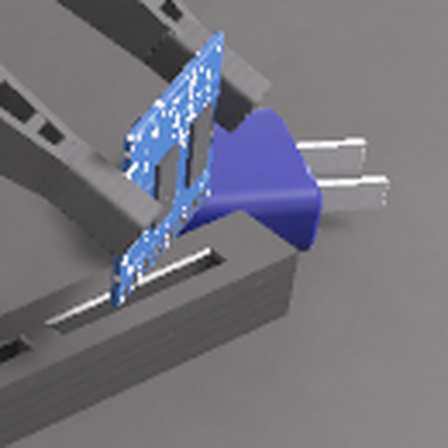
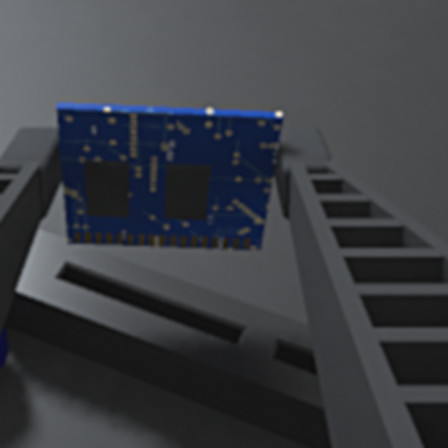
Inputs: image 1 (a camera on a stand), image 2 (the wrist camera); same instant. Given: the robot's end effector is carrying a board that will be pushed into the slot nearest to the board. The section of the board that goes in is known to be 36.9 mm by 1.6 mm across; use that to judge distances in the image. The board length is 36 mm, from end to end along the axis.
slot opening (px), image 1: (137, 290)
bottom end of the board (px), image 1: (159, 250)
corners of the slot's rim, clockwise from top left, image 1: (49, 322), (209, 250), (223, 260), (63, 332)
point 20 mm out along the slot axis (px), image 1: (151, 201)
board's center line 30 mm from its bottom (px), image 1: (172, 112)
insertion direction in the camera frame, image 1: [-0.02, 0.79, 0.62]
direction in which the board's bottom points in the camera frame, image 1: [0.04, 0.78, 0.63]
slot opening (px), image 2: (148, 301)
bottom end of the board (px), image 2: (164, 244)
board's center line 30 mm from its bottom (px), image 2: (169, 135)
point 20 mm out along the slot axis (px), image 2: (146, 235)
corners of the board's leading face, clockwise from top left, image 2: (68, 237), (260, 244), (260, 251), (67, 244)
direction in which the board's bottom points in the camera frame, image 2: [-0.06, 0.74, 0.67]
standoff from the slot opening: 12.8 mm
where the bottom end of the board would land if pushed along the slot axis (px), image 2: (165, 285)
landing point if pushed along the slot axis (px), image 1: (150, 307)
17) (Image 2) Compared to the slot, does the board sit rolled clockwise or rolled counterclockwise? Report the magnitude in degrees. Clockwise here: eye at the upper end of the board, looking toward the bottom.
counterclockwise, 23°
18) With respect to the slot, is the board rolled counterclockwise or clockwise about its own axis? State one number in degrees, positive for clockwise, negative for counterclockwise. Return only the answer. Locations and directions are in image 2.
-23
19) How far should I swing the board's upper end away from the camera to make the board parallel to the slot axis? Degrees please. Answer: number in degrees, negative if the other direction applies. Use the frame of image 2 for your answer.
3
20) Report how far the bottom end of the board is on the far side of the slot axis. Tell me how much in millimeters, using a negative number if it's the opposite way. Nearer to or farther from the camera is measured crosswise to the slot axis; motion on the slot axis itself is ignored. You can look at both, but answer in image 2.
3.7
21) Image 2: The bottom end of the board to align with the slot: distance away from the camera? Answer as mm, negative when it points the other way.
-3.7
